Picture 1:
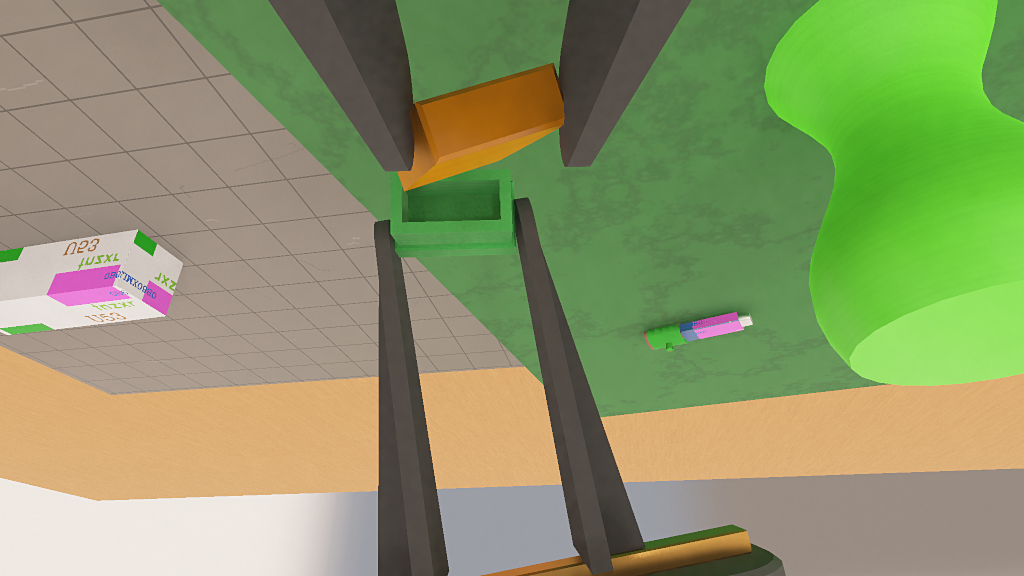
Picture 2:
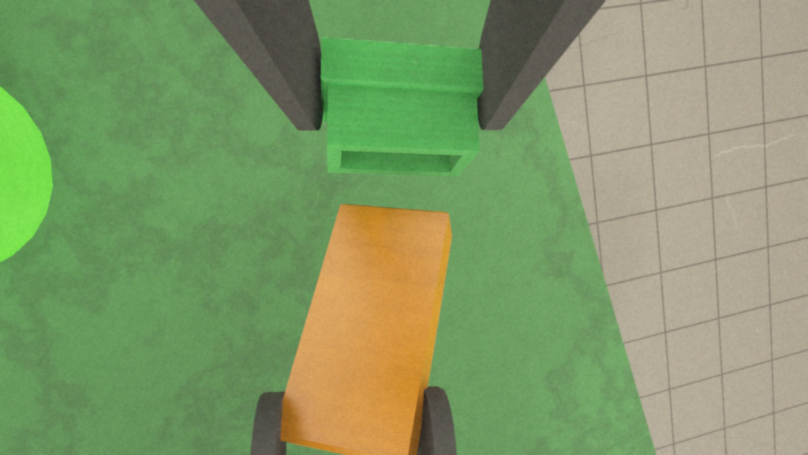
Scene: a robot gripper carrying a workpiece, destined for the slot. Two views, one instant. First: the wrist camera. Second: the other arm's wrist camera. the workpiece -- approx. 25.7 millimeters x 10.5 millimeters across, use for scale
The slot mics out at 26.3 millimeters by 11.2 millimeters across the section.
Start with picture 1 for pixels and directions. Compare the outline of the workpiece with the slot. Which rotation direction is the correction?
Clockwise

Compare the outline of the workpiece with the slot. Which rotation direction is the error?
Counterclockwise

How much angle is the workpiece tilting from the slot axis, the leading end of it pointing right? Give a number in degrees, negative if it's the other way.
-11

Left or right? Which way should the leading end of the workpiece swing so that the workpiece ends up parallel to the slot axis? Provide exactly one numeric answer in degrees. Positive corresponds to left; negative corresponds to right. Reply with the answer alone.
-11

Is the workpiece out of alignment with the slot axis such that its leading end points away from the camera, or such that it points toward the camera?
away

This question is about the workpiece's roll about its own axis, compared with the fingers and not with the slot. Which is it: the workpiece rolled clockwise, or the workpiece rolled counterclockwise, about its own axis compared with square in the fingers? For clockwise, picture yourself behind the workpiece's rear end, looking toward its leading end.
counterclockwise

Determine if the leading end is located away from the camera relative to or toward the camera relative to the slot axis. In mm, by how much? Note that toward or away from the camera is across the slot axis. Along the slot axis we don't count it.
away, 8 mm

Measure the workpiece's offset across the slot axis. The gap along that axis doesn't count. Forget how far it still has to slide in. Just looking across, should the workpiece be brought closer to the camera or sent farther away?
closer
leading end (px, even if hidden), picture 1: (445,156)
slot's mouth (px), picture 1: (451,200)
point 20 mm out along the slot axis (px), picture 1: (445,175)
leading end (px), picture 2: (397,217)
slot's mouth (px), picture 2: (399,162)
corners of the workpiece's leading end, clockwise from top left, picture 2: (345,203), (445,211), (448,230), (355,222)
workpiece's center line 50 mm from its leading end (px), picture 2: (346,442)
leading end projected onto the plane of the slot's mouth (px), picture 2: (397,174)
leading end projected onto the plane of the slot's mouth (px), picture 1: (448,171)

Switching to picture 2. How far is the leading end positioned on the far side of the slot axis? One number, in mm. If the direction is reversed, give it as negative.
+8

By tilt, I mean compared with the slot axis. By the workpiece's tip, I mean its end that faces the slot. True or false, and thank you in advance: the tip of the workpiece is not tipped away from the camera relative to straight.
False
